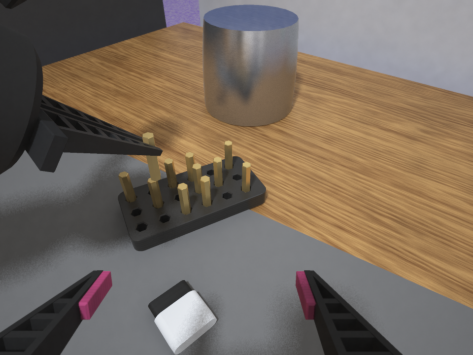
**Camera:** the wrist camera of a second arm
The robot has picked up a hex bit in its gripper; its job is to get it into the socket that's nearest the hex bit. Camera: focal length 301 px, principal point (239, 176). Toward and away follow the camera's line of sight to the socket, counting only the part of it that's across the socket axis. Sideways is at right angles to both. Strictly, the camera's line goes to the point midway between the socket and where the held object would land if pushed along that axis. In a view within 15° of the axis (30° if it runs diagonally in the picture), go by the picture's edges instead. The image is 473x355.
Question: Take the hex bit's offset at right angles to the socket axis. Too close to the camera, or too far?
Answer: Too far.
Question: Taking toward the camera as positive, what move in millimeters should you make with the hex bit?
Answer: 4.2 mm
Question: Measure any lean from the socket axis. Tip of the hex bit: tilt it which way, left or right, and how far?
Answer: 2° to the right
